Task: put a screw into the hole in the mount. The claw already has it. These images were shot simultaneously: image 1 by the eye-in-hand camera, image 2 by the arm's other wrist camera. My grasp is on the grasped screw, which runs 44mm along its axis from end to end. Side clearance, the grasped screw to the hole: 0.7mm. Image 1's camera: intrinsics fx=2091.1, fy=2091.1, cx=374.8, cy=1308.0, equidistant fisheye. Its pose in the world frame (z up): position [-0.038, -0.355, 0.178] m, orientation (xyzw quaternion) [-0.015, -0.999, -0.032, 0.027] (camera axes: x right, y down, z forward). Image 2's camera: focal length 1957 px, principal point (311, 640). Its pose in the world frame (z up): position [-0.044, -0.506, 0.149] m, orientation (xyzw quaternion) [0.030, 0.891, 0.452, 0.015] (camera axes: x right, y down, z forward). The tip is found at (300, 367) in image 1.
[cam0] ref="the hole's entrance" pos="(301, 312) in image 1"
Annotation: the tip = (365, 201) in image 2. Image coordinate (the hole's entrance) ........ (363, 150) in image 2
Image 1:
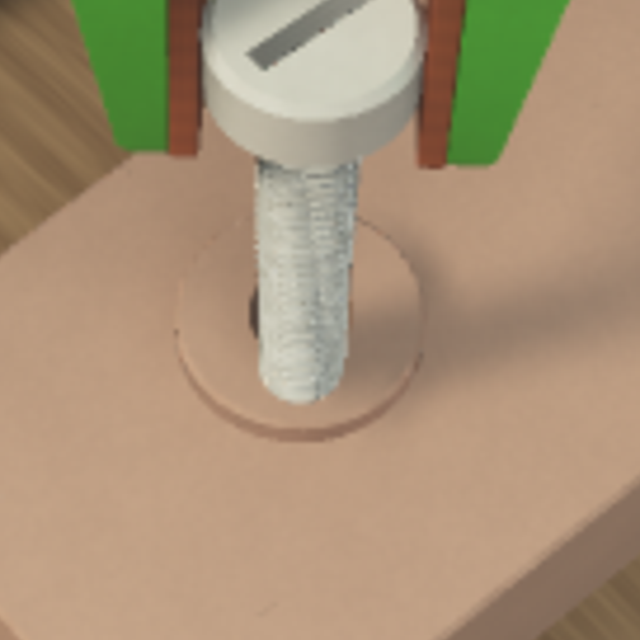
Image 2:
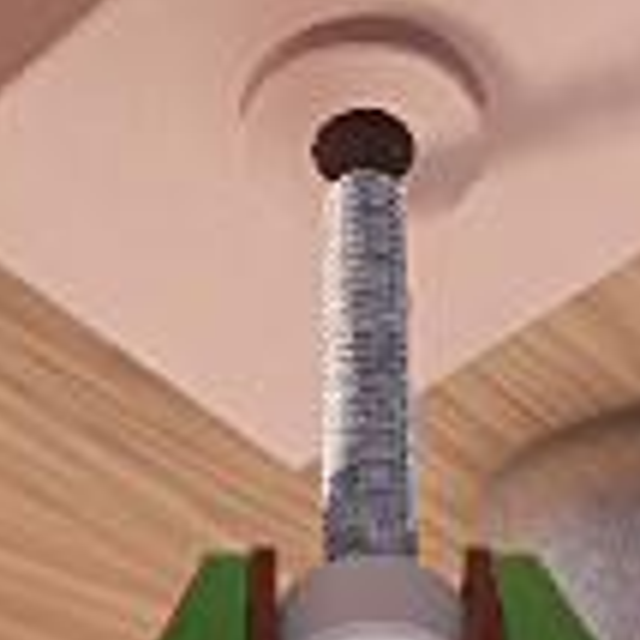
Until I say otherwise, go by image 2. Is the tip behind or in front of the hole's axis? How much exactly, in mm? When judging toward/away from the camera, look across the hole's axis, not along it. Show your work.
Image 2: tip at (365, 201), hole at (363, 150)
Image 1: tip at (300, 367), hole at (301, 312)
Let g be the gap along the axis, d the offset away from image 2's camera, and s the offset to the right in image 2
s ≈ 0.0 mm
In image 2 it looks 3.5 mm out along the axis: 0.64 g + 0.77 d = 3.5
In image 1 it looks -3.9 mm out along the axis: 0.4 g - 0.91 d + 0.04 s = -3.9
Solving: g = 0.2 mm, d = 4.4 mm
Answer: behind, 4.4 mm

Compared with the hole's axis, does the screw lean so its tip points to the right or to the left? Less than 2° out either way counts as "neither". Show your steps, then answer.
Tip at (365, 201)
30 mm back along its center line: (369, 511)
If it were straight, that would be at (372, 524)
The difference has a component of 3.0 px to the left
At about 15.86 px/mm, that's 3.0 / 15.86 = 0.2 mm
Its rear end leans asin(0.2 / 30) = 0° that way
Answer: neither

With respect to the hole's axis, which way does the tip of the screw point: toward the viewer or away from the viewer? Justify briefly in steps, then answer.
If it were straight, the screw would be seen about 41° from end-on
It's seen about 39° from end-on
Its rear end leans 41 - 39 = 2° toward the viewer, so its tip points away from the viewer
Answer: away
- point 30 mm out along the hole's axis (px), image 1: (312, 110)
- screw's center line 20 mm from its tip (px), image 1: (305, 235)
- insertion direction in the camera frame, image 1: [-0.05, -0.06, 1.00]
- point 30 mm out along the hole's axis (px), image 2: (371, 475)
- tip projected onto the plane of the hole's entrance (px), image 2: (365, 198)
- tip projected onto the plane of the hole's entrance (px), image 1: (300, 368)
